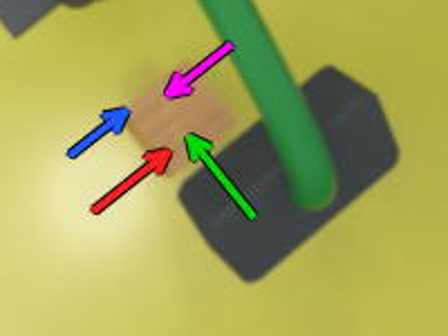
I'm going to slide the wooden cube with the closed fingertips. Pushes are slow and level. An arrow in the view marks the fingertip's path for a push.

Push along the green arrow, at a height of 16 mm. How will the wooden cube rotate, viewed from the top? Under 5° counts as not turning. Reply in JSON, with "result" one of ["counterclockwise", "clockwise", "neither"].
{"result": "neither"}

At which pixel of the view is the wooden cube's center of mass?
[176, 120]

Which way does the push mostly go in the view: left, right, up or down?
up

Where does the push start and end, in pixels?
From [252, 215] to [190, 138]
